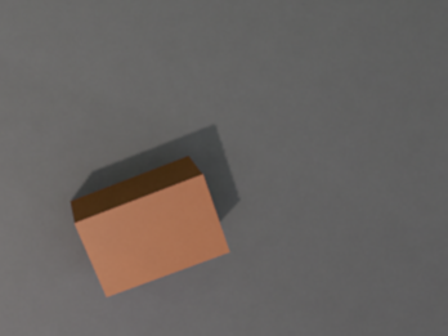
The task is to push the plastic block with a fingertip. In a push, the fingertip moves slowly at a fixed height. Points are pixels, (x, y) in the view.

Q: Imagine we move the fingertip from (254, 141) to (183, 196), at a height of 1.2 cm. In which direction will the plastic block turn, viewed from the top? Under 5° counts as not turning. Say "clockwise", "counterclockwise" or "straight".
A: straight

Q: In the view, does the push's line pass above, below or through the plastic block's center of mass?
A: Through it
